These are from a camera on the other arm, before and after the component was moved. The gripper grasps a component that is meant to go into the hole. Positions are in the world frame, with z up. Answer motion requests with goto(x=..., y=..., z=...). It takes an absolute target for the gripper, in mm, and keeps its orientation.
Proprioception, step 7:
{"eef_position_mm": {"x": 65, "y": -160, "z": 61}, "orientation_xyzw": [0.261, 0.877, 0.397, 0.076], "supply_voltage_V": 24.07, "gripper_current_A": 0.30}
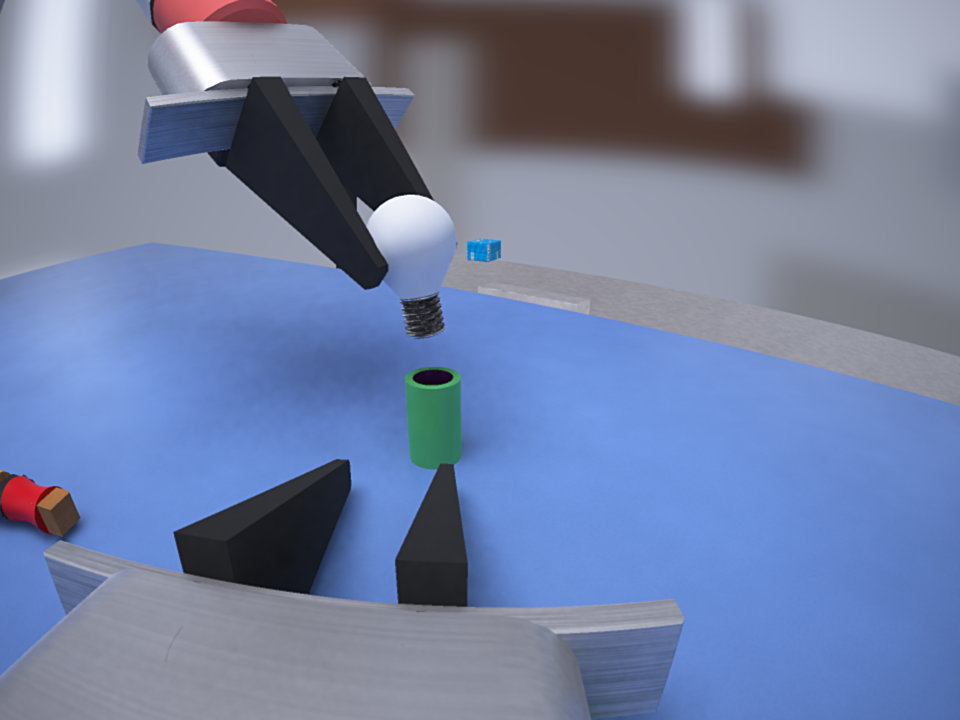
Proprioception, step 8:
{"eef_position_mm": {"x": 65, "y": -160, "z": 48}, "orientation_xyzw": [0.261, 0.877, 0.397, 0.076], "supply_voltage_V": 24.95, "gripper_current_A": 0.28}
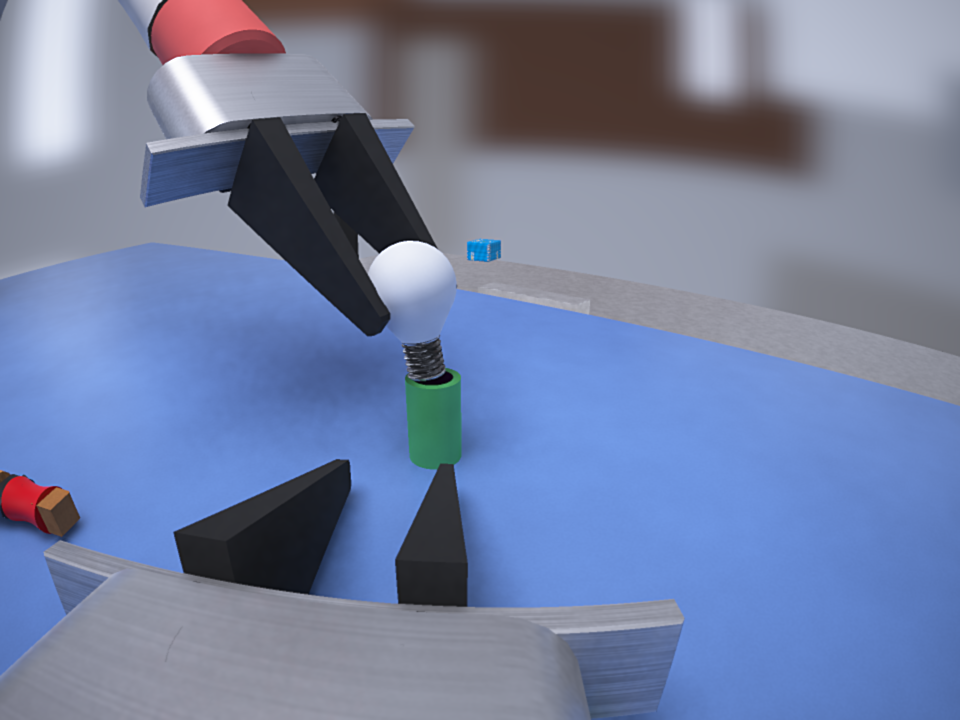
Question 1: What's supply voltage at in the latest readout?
24.95 V
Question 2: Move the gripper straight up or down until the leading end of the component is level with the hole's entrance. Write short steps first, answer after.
Now at {"x": 65, "y": -160, "z": 48}
Move by {"x": 0, "y": 0, "z": -1}
x: 65 + 0 = 65
y: -160 + 0 = -160
z: 48 - 1 = 47
So: goto(x=65, y=-160, z=47)
